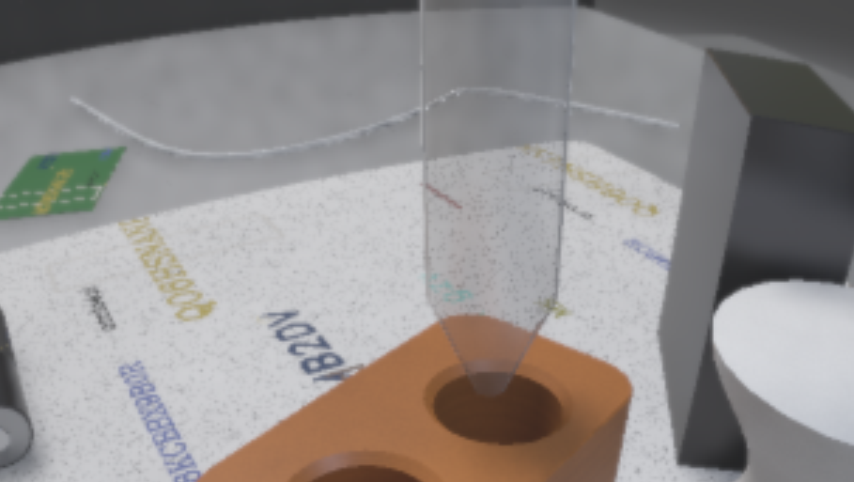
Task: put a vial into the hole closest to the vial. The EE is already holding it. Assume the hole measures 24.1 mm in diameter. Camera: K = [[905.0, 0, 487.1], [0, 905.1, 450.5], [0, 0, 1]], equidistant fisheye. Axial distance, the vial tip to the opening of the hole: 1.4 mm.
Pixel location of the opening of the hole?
(498, 398)

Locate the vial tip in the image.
(489, 386)

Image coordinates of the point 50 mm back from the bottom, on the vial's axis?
(495, 129)

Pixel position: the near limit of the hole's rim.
(495, 438)

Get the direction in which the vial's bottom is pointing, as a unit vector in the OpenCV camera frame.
[-0.02, 0.76, 0.65]

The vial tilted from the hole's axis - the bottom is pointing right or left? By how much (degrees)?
Right, 2.5°

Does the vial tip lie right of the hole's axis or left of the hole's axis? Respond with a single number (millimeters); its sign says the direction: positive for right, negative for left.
-2

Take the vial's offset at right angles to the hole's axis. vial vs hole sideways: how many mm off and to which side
2 mm, left

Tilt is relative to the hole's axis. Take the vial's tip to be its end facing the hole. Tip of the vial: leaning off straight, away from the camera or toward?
Away

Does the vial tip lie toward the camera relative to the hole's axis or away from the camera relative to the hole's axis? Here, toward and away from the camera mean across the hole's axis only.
Away

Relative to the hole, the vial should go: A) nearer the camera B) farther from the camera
A
